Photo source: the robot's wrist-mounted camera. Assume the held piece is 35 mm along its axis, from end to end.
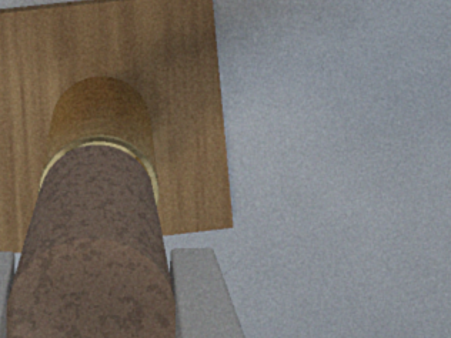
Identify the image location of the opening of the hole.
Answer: [98, 194]
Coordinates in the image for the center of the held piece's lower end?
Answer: [96, 200]
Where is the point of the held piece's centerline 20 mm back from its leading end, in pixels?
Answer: [93, 262]
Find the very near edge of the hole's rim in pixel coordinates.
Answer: [100, 141]
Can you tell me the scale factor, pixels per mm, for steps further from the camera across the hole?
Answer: 3.3
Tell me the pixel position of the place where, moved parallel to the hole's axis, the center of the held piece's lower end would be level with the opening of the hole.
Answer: [98, 145]
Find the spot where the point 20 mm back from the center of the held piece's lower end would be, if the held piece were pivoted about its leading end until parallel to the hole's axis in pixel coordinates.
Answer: [94, 261]
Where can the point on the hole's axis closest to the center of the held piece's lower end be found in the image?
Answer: [96, 256]
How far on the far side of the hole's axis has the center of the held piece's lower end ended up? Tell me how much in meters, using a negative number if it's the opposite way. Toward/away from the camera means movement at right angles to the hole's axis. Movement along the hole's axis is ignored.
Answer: -0.0147
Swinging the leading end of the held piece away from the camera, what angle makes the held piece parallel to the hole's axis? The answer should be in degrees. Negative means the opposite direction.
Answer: 0
